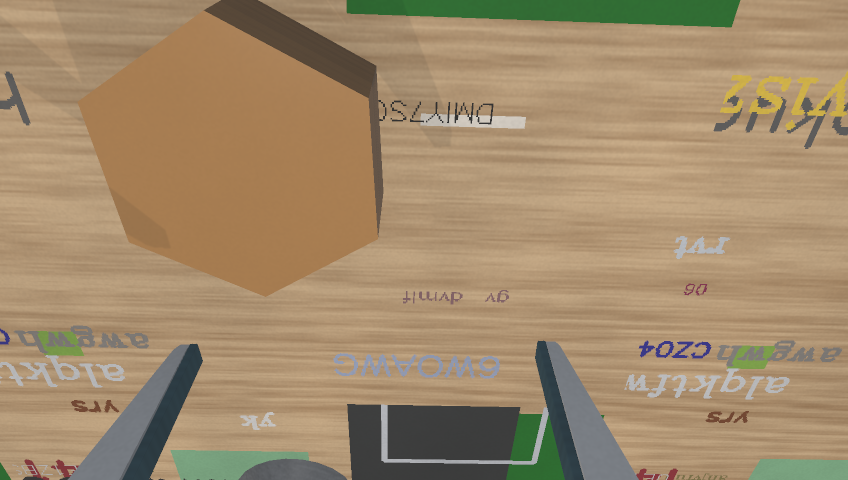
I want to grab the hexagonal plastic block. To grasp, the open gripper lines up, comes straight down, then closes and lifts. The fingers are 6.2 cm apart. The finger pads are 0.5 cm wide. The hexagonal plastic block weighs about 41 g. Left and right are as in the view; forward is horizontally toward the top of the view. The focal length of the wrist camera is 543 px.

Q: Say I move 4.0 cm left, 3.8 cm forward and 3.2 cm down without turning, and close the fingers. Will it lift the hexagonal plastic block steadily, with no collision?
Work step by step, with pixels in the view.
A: Open fingertips: (6, 93) and (325, 91)
Their height above the table: 0.8 cm
Way in: a finger hits the hexagonal plastic block at (323, 122).
Answer: No
